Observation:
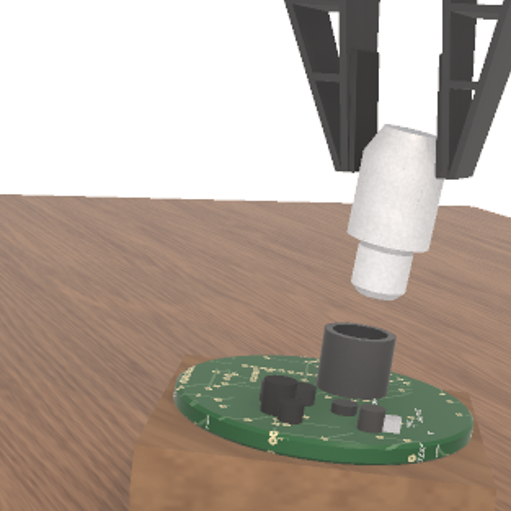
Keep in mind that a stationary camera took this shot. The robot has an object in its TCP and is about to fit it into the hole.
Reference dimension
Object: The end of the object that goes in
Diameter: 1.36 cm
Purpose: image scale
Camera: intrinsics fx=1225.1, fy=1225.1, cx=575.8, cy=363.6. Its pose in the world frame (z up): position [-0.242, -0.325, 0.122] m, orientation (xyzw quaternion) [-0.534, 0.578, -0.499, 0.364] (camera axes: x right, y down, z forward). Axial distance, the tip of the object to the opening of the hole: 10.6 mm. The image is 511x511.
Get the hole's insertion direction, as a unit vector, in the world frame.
[0.00, 0.08, -1.00]
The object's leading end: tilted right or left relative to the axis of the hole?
left
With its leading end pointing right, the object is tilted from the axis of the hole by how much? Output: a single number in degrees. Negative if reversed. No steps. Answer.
-3
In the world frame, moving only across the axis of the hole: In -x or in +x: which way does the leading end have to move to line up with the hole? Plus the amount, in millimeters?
+x, 2 mm
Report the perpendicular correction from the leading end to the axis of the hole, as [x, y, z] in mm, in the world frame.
[2.2, 2.4, 0.2]
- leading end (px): [376, 294]
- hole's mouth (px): [360, 332]
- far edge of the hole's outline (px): [361, 325]
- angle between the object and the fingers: 11 degrees
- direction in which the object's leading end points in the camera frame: [-0.24, 0.94, 0.24]
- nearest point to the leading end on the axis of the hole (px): [366, 291]
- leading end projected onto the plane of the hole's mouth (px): [370, 335]
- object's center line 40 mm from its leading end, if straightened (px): [401, 134]
